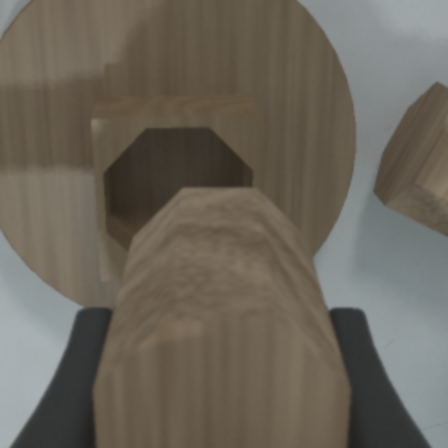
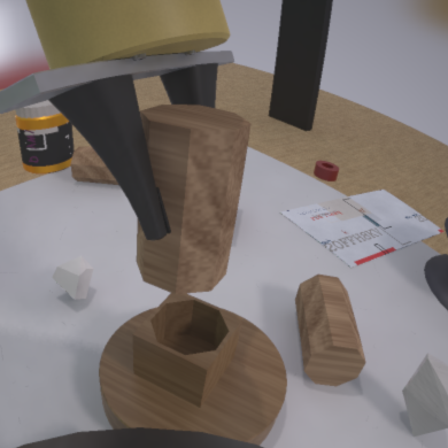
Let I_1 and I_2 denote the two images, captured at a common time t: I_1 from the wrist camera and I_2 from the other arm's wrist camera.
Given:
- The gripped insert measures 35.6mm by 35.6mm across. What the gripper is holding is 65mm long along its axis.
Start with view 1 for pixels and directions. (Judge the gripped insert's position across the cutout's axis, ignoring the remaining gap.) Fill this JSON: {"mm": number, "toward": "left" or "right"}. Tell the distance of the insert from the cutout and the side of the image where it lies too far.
{"mm": 6.8, "toward": "right"}

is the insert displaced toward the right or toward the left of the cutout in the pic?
toward the right

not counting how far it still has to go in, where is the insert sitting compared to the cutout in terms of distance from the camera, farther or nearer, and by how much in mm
farther, 4.5 mm

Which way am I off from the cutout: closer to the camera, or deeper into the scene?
Deeper into the scene.

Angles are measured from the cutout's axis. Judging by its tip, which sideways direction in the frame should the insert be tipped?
Left

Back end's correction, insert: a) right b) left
a
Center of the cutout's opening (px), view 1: x=179, y=202
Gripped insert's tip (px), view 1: x=219, y=271
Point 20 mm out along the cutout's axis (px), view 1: x=181, y=227
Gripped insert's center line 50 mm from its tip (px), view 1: x=221, y=384
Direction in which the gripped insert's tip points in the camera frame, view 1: [-0.01, -0.43, 0.90]
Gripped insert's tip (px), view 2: x=181, y=267
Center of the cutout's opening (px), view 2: x=189, y=325
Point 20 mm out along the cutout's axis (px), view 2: x=193, y=295
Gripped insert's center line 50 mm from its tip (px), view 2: x=192, y=155
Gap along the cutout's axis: 39.1 mm
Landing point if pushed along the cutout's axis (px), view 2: x=176, y=331
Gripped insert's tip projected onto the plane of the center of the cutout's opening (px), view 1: x=208, y=215
